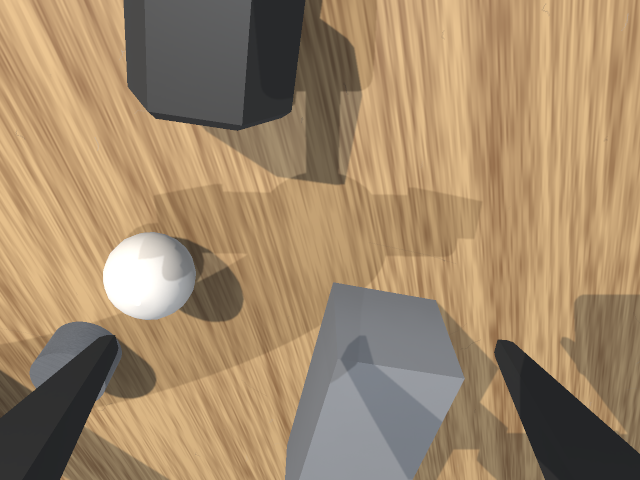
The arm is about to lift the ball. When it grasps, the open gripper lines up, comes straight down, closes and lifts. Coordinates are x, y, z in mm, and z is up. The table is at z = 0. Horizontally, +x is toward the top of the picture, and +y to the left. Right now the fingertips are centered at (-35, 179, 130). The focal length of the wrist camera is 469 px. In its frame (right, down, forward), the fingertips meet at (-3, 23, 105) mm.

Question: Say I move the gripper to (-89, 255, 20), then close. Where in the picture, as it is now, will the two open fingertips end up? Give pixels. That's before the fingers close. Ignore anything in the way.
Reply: (66, 272) and (243, 274)

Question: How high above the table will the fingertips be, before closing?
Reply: 20 mm

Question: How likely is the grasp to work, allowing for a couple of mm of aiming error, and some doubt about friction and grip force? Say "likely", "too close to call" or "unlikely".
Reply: likely

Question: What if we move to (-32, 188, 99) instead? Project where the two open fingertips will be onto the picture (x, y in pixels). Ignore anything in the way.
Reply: (121, 255) and (426, 259)

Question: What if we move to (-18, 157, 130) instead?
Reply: (204, 277) and (613, 283)

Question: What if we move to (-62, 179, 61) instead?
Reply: (199, 268) and (421, 272)

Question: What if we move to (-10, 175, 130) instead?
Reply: (111, 246) and (539, 252)

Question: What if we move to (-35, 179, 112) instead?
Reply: (143, 291) and (471, 296)

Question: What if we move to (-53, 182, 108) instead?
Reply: (148, 335) and (447, 339)
